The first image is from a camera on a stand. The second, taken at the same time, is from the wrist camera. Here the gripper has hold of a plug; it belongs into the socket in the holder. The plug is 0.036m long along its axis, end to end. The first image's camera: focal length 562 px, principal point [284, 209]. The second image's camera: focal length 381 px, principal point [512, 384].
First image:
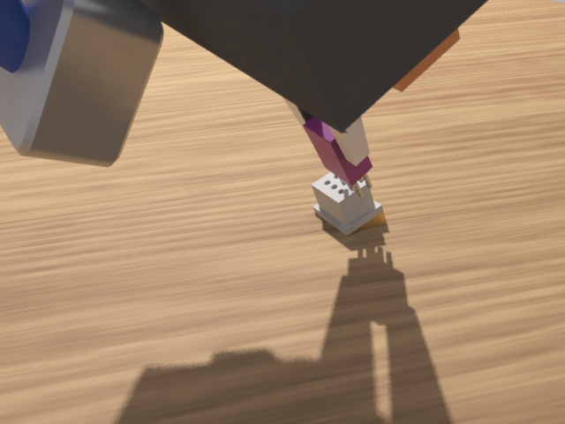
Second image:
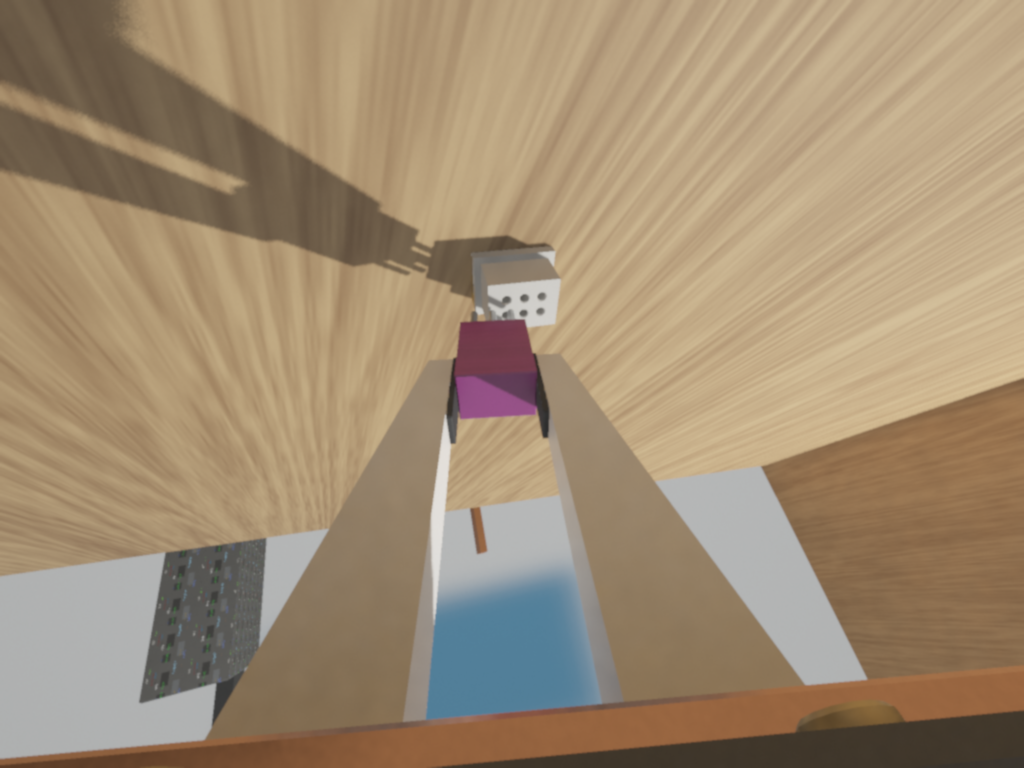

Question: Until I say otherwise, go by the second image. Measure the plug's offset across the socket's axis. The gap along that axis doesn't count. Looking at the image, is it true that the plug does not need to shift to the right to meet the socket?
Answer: No
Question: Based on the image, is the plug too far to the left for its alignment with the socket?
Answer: Yes
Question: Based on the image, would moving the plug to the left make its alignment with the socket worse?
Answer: Yes
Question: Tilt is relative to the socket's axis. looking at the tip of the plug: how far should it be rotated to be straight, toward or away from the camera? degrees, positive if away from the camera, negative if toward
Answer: -13.7°
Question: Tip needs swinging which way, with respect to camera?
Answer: Toward the camera.
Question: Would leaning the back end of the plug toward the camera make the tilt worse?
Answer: Yes
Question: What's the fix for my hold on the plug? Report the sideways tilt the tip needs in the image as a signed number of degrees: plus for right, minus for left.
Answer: -5.2°
